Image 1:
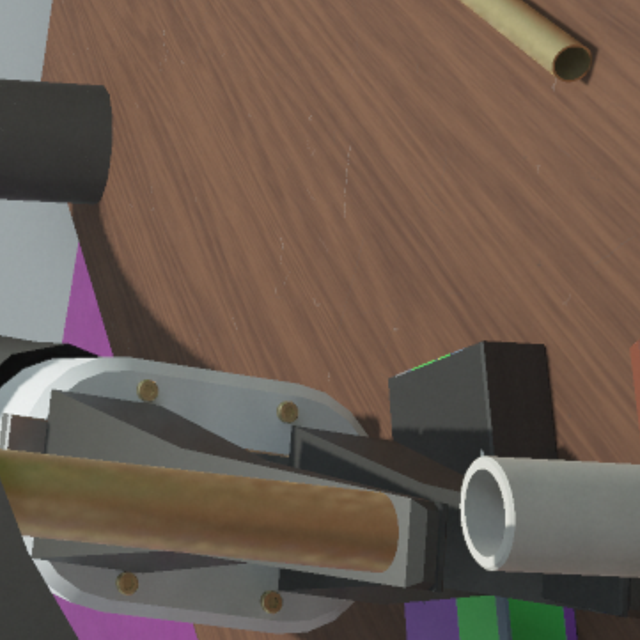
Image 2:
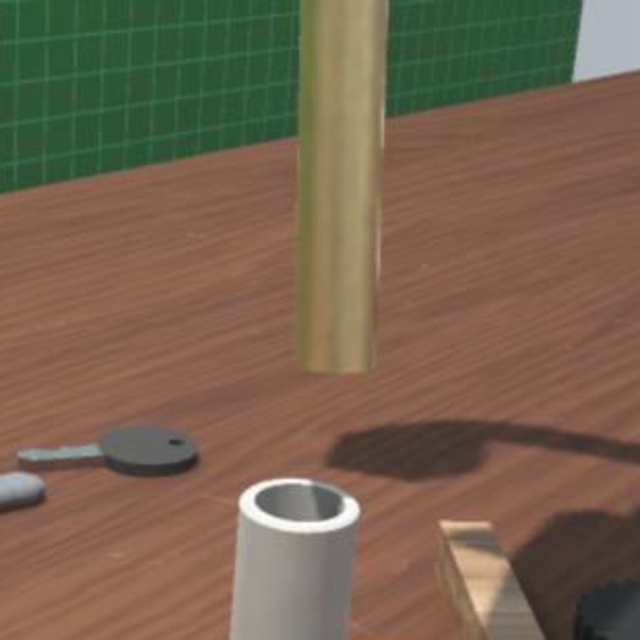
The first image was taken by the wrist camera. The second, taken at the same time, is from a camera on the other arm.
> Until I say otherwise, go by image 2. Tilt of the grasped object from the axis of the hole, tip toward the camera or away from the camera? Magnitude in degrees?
toward, 6°

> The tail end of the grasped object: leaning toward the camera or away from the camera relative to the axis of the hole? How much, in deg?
away, 6°

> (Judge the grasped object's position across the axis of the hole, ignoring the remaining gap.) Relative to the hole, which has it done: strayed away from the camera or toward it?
away
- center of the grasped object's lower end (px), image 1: (378, 532)
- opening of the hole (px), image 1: (484, 512)
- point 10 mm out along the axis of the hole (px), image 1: (407, 508)
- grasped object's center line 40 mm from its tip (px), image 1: (62, 497)
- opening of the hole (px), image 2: (299, 502)
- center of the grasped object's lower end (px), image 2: (335, 363)
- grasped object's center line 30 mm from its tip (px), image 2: (341, 97)
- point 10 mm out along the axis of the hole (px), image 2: (306, 422)
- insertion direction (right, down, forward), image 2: [-0.09, 0.93, 0.37]
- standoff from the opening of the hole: 15.7 mm
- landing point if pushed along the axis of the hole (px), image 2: (323, 487)
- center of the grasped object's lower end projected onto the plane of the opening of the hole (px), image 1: (503, 538)

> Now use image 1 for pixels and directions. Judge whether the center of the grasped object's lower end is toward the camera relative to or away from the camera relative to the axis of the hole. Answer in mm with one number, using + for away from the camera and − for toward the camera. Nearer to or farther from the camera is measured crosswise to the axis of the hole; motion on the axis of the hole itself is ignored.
-4.5

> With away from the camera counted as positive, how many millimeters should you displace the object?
4.5 mm
